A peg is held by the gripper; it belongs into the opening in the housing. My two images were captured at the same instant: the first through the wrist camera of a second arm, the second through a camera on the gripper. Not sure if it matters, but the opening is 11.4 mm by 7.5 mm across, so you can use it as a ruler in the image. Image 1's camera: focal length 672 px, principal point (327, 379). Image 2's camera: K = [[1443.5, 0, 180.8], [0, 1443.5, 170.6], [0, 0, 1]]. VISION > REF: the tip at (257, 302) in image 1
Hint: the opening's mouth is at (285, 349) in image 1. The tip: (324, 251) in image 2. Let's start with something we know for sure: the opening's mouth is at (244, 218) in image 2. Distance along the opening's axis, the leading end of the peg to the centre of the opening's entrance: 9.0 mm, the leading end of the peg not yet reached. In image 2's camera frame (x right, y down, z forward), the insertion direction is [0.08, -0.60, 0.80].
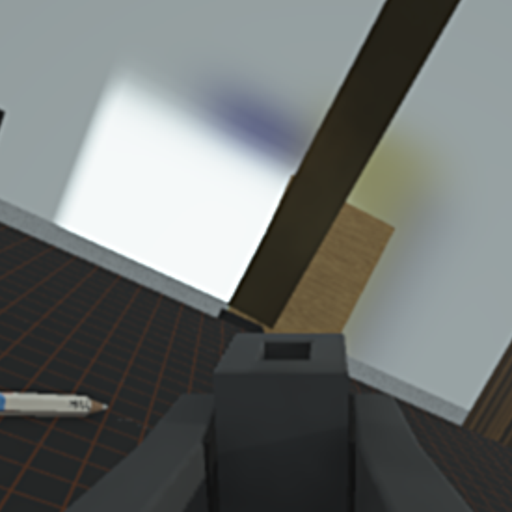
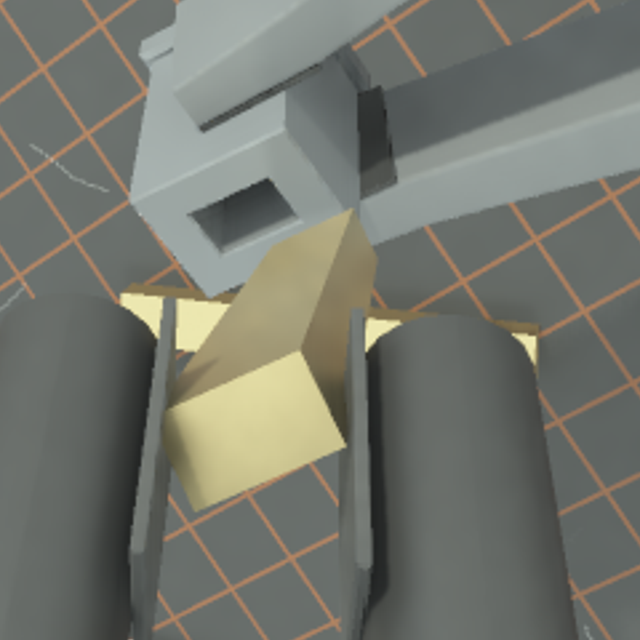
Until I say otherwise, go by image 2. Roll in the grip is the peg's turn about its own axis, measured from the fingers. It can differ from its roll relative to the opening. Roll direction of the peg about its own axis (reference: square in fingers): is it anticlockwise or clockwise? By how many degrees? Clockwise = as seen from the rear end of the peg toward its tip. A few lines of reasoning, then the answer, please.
Across its tip, its midline runs from (312, 226) to (337, 277)
Square in the fingers, that would run from (326, 224) to (323, 279)
So it's rolled about 29° anticlockwise
Answer: anticlockwise, 29°
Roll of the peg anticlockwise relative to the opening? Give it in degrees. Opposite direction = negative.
-3
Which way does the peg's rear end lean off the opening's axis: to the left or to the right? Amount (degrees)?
left, 5°
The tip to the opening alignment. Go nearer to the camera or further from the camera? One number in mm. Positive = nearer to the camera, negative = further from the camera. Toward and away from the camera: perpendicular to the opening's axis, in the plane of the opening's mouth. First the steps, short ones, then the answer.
Image 2: tip at (324, 251), opening at (244, 218)
Image 1: tip at (257, 302), opening at (285, 349)
Let g be the gap along the axis, d the offset away from image 2's camera, and s the offset to the right in image 2
s ≈ 9.7 mm
In image 2 it looks 3.2 mm out along the axis: 0.62 g + 0.78 d - 0.03 s = 3.2
In image 1 it looks 6.3 mm out along the axis: 0.97 g + 0.15 d - 0.2 s = 6.3
Solving: g = 8.9 mm, d = -2.6 mm
Answer: -2.6
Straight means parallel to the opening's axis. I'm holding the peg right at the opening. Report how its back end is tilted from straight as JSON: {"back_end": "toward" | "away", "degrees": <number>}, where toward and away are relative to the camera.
{"back_end": "toward", "degrees": 32}
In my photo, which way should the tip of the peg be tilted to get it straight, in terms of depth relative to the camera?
Toward the camera
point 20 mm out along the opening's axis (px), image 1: (283, 213)
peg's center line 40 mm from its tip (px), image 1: (421, 2)
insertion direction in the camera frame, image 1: [0.00, 0.96, 0.29]
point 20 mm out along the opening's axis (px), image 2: (236, 329)
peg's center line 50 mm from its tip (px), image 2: (288, 336)
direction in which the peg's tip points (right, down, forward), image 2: [0.16, -0.08, 0.98]
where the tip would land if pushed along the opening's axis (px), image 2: (324, 204)
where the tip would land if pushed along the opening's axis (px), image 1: (259, 367)
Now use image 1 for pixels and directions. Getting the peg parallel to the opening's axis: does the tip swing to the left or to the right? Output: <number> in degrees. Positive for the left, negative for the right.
-28
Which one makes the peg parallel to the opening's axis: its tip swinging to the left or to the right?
right
